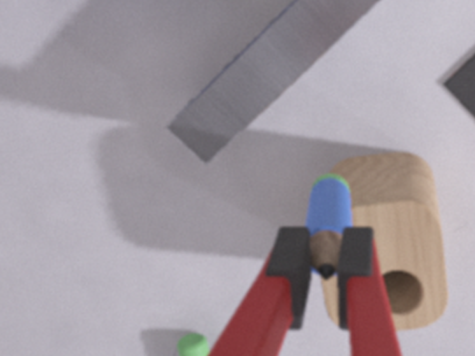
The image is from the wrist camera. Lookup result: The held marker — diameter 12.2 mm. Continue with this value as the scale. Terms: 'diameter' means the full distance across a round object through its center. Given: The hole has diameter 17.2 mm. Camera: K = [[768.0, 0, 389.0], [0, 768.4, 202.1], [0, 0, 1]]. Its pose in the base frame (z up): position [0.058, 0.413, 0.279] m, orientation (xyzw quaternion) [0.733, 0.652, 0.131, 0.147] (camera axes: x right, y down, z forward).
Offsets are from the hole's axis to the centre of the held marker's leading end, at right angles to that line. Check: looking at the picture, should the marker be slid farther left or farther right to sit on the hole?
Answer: Farther right
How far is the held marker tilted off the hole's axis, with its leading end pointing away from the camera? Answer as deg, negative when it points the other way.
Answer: +10.3
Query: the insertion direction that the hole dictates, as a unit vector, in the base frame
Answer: [0.00, 0.00, -1.00]
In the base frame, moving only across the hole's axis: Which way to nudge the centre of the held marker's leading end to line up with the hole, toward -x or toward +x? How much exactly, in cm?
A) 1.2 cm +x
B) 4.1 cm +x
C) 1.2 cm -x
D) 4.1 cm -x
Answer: B
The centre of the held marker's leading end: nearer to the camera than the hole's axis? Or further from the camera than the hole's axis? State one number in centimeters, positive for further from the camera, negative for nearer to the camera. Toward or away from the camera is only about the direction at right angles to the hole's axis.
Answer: -3.7
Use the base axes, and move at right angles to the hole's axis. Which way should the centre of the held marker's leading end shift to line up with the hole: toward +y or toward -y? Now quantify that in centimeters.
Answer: +y, 1.7 cm
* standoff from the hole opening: 0.4 cm
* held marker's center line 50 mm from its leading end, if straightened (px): (316, 264)
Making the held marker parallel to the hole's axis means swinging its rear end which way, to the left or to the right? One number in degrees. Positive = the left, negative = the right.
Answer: +3.0
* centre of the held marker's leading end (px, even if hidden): (330, 191)
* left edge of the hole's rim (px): (371, 291)
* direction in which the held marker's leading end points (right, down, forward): [-0.07, -0.22, 0.97]
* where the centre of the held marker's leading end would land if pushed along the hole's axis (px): (331, 187)
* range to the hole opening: 26.3 cm
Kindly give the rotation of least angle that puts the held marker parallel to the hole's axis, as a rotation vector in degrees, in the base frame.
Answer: [5, 10, 0]
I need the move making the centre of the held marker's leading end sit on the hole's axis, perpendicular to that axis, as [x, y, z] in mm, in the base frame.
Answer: [40.9, 16.6, 0.0]
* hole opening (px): (396, 293)
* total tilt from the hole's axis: 10.7 degrees
